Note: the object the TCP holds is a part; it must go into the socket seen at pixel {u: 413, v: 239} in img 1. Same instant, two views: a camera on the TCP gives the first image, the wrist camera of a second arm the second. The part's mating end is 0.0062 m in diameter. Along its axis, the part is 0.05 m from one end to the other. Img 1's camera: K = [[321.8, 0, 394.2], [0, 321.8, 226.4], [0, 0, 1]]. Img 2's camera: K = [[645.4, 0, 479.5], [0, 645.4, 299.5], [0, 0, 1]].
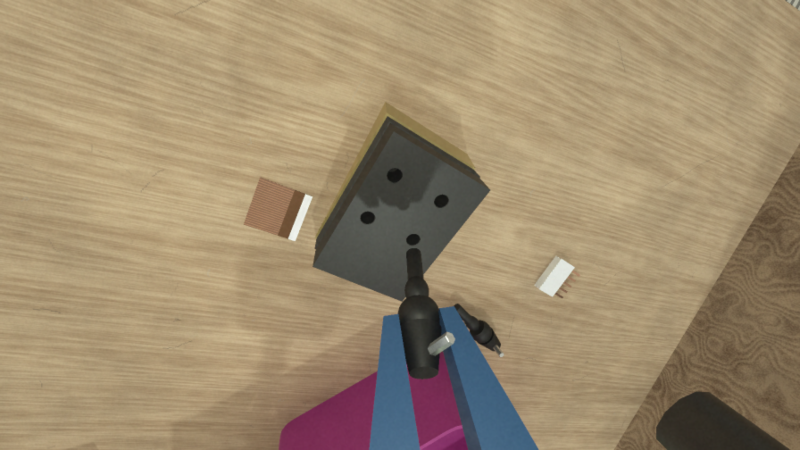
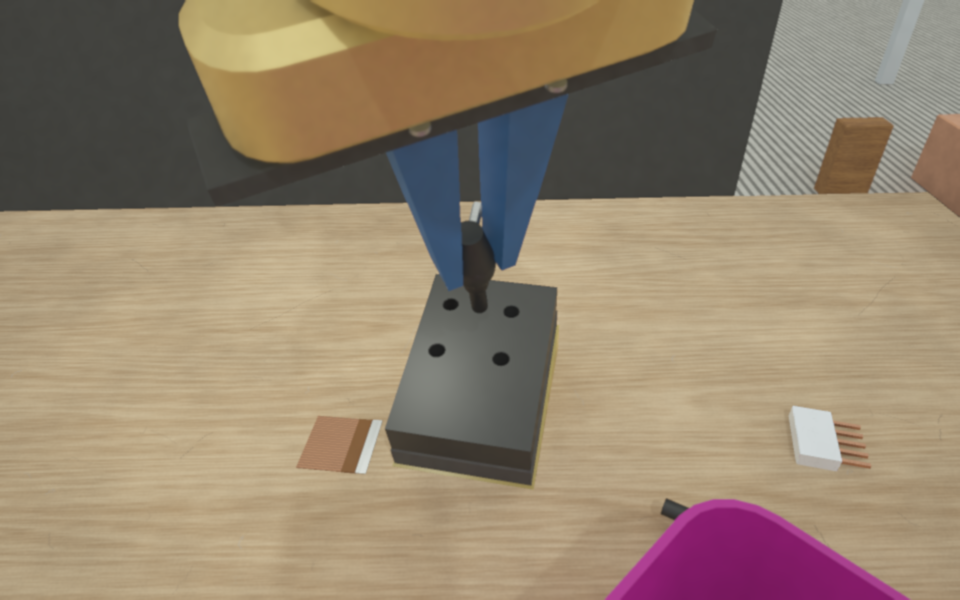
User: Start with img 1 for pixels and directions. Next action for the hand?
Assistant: Swing the part's tail end 8° to the right and 10° nearer to the camera, pivoting on its tip. Move the part 1.5 mm to the right and 9.9 mm further from the camera. Then slide it straight in.
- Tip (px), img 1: [413, 252]
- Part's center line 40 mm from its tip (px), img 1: [421, 342]
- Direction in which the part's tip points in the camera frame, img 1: [-0.02, -0.68, 0.74]
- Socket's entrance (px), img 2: [501, 358]
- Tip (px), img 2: [479, 306]
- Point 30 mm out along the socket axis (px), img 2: [498, 310]
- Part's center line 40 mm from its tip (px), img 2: [471, 249]
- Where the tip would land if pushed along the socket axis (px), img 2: [483, 344]
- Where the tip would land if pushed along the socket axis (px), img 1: [405, 224]
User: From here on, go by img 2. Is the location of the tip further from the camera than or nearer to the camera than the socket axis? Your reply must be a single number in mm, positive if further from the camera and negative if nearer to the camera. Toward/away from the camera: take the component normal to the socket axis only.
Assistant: 7.5
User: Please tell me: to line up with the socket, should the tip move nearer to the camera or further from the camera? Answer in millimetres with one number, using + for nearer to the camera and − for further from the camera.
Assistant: 7.5
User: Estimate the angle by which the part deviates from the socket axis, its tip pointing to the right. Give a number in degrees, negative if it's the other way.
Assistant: 1
